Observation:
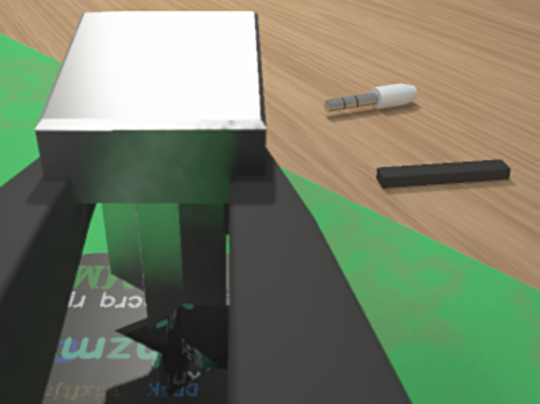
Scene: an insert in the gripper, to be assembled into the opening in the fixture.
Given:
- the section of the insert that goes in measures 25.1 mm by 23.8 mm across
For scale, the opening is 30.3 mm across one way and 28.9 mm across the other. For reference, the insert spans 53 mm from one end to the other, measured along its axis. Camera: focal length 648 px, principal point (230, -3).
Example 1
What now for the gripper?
Tilt the insert's upper end 11.7° away from the viewer, pivoting on its tip. Shift the insert 4.5 mm to the right. Then slide it straight in.
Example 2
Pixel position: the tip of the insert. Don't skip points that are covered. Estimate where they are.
(175, 276)
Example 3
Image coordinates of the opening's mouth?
(198, 331)
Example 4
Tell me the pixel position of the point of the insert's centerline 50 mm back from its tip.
(162, 75)
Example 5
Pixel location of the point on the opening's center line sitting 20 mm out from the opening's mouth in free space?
(196, 251)
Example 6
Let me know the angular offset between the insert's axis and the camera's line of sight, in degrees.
38.9°
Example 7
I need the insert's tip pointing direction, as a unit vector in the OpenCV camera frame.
[0.00, 0.88, 0.47]
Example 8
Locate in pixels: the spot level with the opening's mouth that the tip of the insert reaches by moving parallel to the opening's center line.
(176, 332)
